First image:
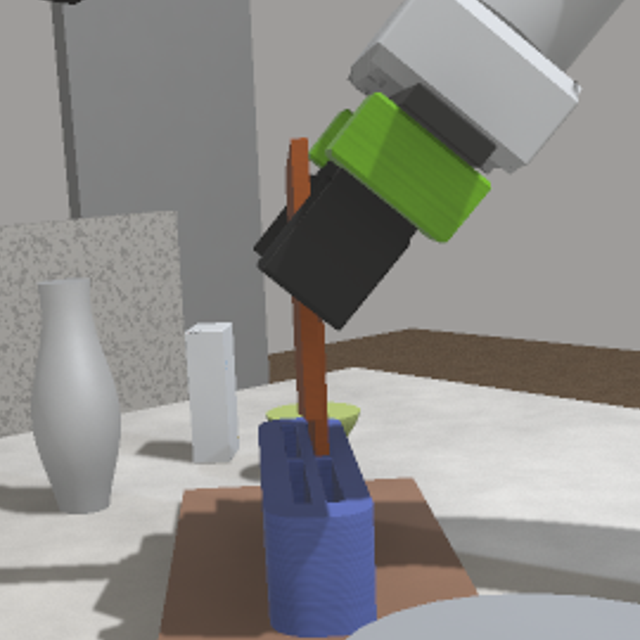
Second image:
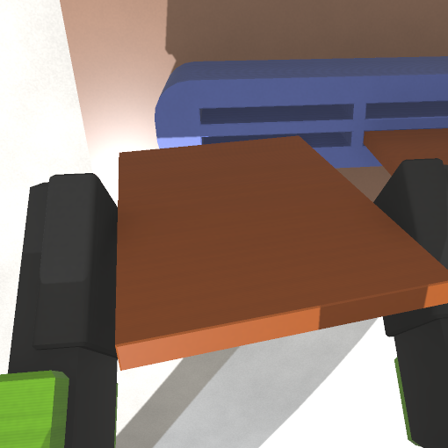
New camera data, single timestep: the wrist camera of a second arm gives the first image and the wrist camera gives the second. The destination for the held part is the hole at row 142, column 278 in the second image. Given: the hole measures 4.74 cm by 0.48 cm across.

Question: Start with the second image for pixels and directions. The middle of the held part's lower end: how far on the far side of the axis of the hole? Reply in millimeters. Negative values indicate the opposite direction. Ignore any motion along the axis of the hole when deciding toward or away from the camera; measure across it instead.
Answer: -9.0

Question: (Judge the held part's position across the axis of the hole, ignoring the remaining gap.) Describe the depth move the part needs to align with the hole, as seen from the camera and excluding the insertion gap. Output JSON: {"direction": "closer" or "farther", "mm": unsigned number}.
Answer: {"direction": "farther", "mm": 9.0}

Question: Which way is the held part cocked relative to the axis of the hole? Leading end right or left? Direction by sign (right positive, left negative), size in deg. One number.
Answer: -9.9

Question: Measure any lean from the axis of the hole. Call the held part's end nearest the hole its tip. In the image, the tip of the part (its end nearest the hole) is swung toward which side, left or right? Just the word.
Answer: left

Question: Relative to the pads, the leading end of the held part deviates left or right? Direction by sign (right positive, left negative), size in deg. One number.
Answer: -10.0

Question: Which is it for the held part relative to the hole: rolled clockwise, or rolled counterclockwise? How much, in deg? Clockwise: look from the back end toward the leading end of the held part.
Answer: 0.0 degrees

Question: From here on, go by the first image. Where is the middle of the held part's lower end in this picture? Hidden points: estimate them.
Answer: [309, 416]

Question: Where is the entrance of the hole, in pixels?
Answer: [329, 478]

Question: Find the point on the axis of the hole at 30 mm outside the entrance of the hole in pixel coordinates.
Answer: [325, 377]

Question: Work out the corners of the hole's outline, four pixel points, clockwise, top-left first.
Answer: [315, 458], [331, 458], [345, 501], [327, 502]

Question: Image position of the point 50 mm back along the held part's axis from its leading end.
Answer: [299, 230]

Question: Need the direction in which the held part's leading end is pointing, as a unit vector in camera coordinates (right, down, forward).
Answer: [0.06, 1.00, 0.06]

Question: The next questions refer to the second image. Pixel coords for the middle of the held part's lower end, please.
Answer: [213, 150]

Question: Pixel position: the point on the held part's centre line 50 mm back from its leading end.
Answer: [263, 247]

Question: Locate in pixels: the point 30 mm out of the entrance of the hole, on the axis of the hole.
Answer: [291, 179]

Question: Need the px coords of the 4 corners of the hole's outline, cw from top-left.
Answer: [201, 137], [352, 132], [351, 146], [202, 152]

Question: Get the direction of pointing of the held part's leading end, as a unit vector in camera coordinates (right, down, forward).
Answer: [-0.28, -0.43, 0.86]

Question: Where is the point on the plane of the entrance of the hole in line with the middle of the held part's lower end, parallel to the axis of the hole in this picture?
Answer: [214, 125]

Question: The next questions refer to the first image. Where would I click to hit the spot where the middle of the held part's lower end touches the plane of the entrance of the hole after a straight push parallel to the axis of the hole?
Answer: [312, 498]

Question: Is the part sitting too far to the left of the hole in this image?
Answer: Yes

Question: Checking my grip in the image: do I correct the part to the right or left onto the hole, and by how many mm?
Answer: Right, 4.9 mm
